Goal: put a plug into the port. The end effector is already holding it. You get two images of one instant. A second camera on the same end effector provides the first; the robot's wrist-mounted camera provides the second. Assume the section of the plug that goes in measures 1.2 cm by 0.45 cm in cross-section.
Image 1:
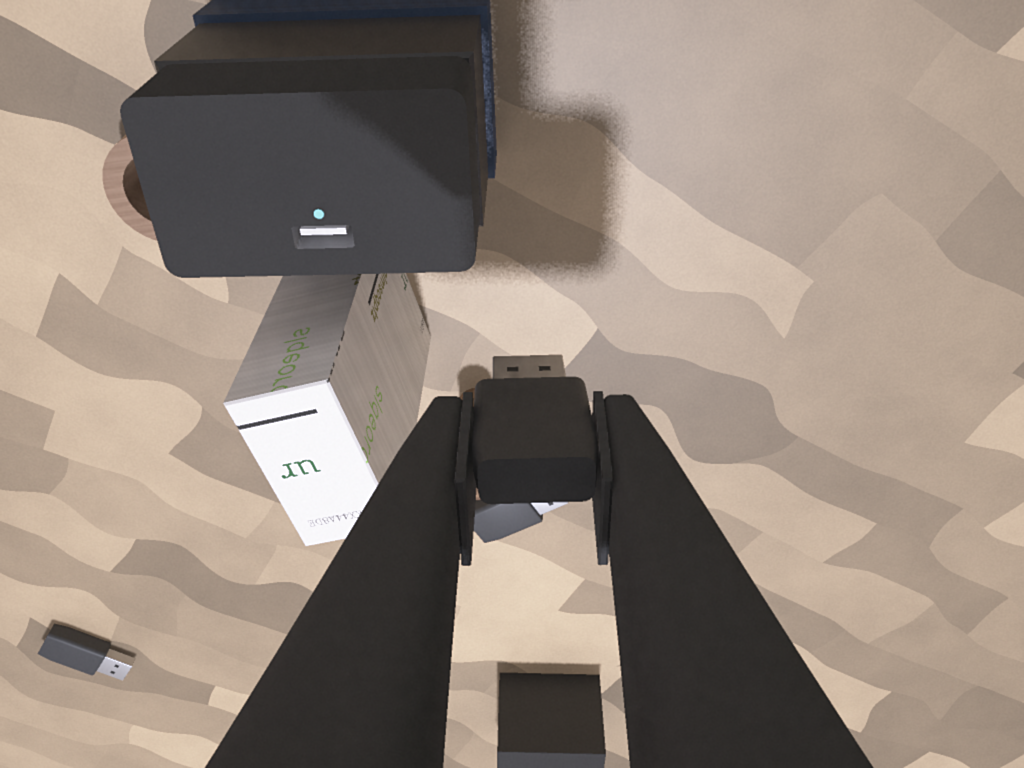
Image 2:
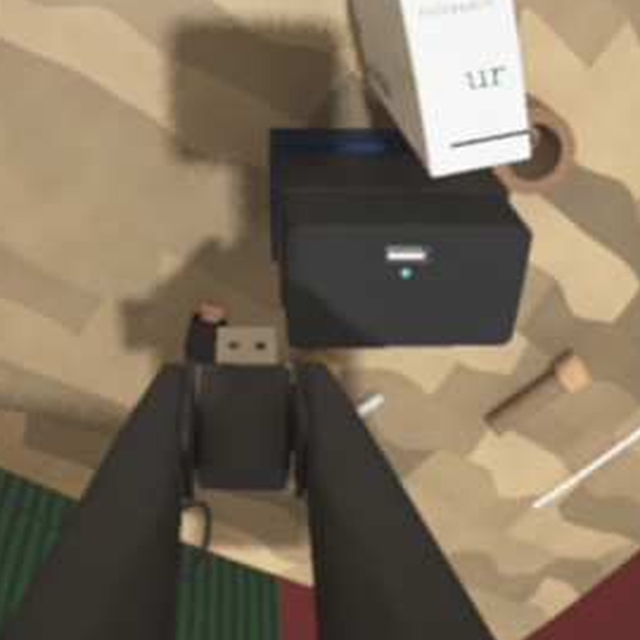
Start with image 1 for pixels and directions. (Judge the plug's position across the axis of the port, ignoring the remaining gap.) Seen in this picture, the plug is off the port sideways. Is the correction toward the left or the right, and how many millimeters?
Toward the left, 42.5 mm

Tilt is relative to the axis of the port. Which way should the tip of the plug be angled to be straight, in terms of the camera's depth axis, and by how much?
Toward the camera, 9.7°

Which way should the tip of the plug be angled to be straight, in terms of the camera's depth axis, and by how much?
Toward the camera, 9.7°
